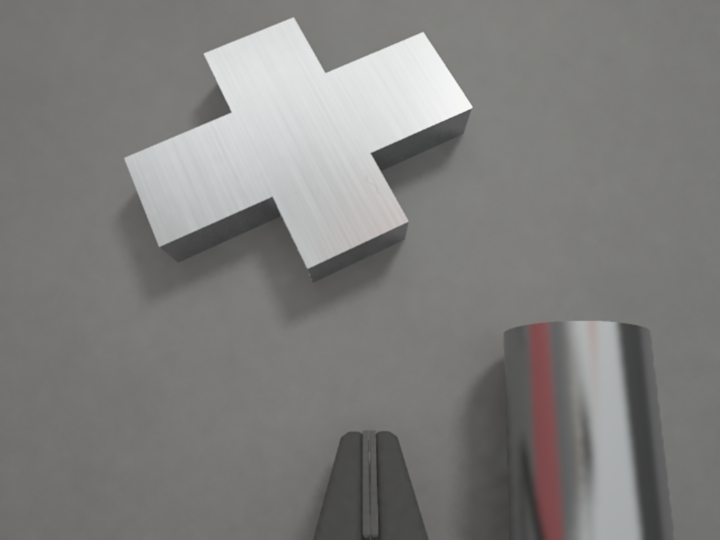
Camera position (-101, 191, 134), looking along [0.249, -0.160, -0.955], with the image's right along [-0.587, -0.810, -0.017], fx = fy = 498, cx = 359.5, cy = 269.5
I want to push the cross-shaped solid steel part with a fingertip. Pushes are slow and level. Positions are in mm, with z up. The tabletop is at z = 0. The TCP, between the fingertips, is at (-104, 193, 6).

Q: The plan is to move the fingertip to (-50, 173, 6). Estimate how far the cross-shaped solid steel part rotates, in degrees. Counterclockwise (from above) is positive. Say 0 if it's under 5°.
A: 0

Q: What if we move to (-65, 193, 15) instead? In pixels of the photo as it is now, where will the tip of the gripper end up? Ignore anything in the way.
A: (277, 306)
